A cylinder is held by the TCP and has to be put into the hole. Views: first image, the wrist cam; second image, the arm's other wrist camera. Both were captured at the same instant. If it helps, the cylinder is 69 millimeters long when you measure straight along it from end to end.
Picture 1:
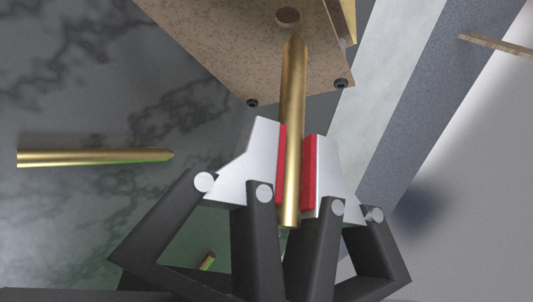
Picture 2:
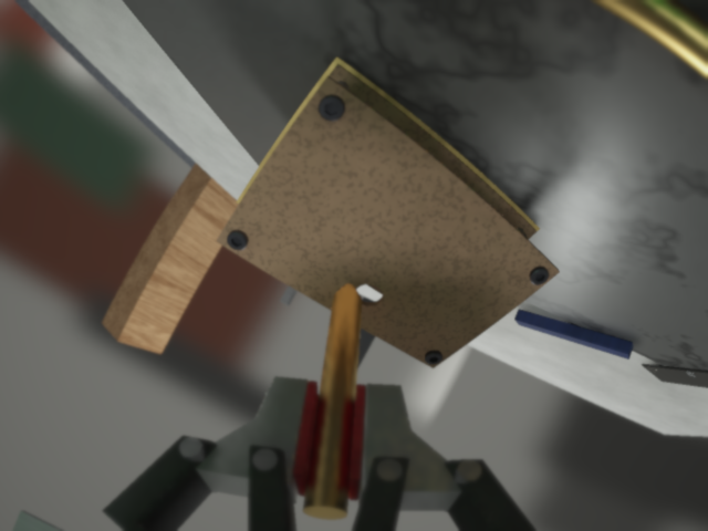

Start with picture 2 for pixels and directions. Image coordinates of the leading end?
(348, 289)
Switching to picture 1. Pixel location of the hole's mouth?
(287, 17)
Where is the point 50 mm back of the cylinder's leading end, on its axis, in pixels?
(288, 164)
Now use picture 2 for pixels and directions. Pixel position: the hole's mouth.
(368, 295)
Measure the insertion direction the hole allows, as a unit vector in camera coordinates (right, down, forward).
[0.06, -0.59, 0.81]
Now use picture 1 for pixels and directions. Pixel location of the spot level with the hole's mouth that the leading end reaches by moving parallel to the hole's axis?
(296, 32)
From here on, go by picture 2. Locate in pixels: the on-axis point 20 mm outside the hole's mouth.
(366, 341)
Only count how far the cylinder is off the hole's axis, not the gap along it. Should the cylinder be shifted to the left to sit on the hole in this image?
No
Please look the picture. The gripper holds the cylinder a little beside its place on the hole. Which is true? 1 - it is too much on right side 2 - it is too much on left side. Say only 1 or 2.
2
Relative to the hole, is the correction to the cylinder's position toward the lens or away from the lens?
Away from the lens
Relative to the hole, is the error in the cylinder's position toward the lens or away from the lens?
Toward the lens
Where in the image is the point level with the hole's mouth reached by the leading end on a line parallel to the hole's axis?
(349, 283)
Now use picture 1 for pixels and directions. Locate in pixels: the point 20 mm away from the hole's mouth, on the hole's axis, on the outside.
(283, 63)
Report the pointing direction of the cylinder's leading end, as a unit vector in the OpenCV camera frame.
[0.09, -0.93, 0.36]
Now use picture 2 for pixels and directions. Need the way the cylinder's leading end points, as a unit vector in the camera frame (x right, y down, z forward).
[0.06, -0.59, 0.81]
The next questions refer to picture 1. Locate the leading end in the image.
(295, 38)
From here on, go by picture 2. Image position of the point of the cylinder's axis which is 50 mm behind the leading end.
(333, 433)
